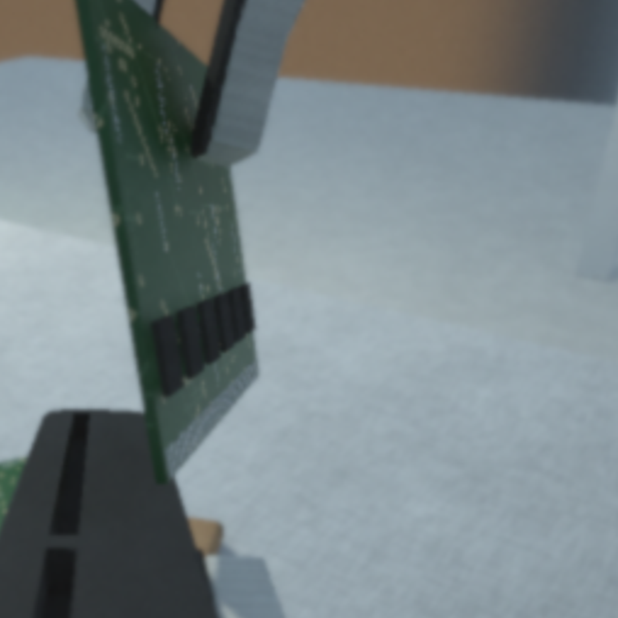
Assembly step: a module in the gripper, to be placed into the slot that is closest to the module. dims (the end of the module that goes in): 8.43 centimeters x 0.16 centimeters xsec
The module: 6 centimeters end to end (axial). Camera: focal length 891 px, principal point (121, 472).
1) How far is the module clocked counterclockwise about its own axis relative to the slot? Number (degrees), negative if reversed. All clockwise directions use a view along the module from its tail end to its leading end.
-17

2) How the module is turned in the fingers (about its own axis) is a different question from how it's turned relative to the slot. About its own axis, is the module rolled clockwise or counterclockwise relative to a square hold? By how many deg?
22° clockwise

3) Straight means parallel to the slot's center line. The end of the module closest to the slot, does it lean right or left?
It leans right.

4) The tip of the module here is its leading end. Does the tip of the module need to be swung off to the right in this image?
No.

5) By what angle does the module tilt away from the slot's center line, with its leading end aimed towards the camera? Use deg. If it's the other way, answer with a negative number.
1

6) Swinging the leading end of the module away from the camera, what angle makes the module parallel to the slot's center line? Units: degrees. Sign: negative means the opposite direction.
1
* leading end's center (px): (221, 416)
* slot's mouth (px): (75, 456)
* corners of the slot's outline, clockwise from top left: (73, 412), (90, 412), (78, 535), (48, 534)
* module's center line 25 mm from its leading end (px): (198, 263)
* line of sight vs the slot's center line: 77°
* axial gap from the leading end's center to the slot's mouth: 8.3 mm
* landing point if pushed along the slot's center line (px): (218, 465)
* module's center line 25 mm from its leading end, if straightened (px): (230, 261)
